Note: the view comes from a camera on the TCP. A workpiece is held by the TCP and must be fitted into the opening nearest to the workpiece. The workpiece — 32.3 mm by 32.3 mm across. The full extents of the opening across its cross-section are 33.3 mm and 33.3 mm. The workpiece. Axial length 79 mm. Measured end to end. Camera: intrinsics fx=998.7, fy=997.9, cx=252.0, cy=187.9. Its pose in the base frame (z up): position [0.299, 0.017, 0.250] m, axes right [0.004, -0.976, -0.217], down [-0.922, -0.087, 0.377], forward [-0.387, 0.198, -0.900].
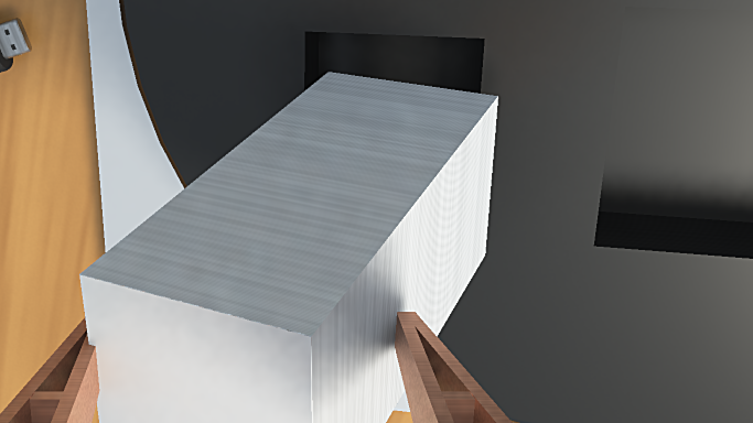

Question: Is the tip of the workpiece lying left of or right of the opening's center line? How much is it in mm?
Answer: right, 5 mm

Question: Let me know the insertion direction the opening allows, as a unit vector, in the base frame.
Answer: [0.00, 0.00, -1.00]

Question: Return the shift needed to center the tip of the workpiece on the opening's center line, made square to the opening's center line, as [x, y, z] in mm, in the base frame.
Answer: [6.5, 4.2, 0.0]

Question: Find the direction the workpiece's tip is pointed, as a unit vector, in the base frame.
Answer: [0.08, -0.26, -0.96]

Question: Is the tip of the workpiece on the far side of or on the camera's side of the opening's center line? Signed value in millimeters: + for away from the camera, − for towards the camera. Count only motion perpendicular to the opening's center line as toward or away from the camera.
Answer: 6

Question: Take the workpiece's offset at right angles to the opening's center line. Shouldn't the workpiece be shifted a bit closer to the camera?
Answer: Yes

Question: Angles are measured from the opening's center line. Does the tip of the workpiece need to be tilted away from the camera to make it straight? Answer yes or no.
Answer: yes

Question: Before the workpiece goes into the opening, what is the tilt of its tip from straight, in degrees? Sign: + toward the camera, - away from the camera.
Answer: +7°

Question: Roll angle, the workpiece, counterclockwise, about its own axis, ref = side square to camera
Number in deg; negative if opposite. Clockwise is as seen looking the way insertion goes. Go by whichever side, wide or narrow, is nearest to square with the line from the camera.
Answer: 34

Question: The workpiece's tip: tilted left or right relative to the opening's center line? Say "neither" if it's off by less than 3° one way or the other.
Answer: right

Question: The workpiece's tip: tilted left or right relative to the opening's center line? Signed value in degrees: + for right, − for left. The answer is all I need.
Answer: 14

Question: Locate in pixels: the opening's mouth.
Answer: (389, 119)

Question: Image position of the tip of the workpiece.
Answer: (407, 163)

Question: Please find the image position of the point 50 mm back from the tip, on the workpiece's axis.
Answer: (294, 296)

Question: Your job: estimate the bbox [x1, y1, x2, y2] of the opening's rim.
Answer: [303, 31, 484, 205]

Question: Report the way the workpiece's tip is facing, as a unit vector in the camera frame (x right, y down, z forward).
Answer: [0.46, -0.42, 0.78]

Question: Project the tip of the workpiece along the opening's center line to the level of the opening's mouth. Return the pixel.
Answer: (409, 153)
